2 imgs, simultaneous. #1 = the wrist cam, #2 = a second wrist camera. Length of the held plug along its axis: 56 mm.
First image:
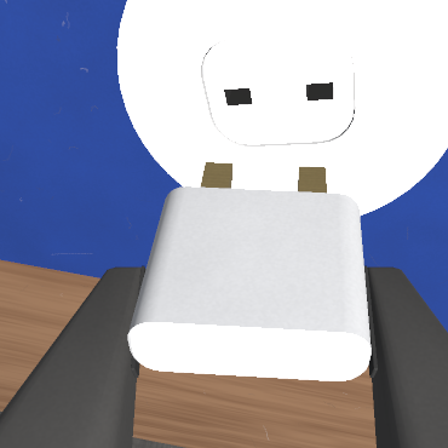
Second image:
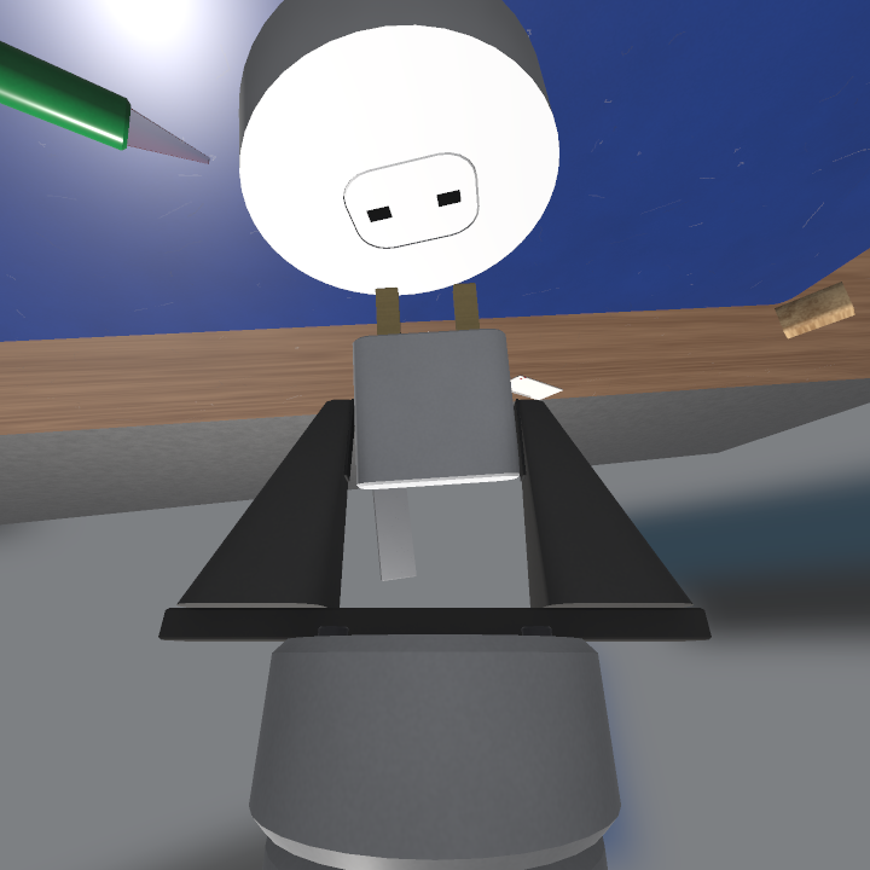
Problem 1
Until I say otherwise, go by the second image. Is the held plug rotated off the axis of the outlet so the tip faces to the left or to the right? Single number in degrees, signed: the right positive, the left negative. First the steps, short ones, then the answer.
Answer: Tip at [425, 288]
50 mm back along its center line: [437, 461]
If it were straight, that would be at [450, 457]
The difference has a component of 13.3 px to the left
At about 3.87 px/mm, that's 13.3 / 3.87 = 3.4 mm
Its rear end leans asin(3.4 / 50) = 4° that way, so its tip points to the right
Final answer: 4

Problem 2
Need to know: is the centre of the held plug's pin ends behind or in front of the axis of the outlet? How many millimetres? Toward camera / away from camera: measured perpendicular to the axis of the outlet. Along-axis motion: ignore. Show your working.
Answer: The second image: tip at [425, 288], outlet at [414, 206]
The first image: tip at [265, 170], outlet at [278, 94]
Let g be the gap along the axis, d the offset away from the second image's camera, and s the offset to the right in the second image
s ≈ -0.1 mm
In the second image it looks 21.0 mm out along the axis: 0.72 g + 0.69 d = 21.0
In the first image it looks 17.2 mm out along the axis: 0.53 g - 0.83 d + 0.17 s = 17.2
Solving: g = 30.4 mm, d = -1.3 mm
Final answer: In front, 1.3 mm

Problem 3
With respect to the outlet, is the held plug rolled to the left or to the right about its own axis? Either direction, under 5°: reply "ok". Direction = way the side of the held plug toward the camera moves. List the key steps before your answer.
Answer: Across its tip, its midline runs from [376, 291] to [474, 285]
Matched to the outlet, that would run from [377, 295] to [475, 281]
So it's rolled about 9° to the right
Final answer: Right

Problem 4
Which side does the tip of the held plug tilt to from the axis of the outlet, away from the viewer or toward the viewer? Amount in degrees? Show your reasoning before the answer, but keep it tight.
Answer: Tip at [425, 288]
50 mm back along its center line: [437, 461]
If it were straight, that would be at [450, 457]
The difference has a component of 3.1 px away from the viewer
At about 0.86 px/mm, that's 3.1 / 0.86 = 3.6 mm
Its rear end leans asin(3.6 / 50) = 4° that way, so its tip points toward the viewer
Final answer: Toward, 4°
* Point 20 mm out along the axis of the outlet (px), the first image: [269, 139]
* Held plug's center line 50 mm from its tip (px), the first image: [250, 330]
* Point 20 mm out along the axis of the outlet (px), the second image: [421, 260]
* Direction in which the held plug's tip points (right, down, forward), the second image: [-0.07, -0.98, 0.20]
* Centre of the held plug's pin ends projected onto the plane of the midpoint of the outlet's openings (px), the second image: [413, 203]
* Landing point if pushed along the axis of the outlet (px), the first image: [279, 99]

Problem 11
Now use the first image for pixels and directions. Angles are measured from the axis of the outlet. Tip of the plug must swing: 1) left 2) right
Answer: 2

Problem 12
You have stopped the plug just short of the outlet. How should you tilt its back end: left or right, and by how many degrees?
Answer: Left, 3°
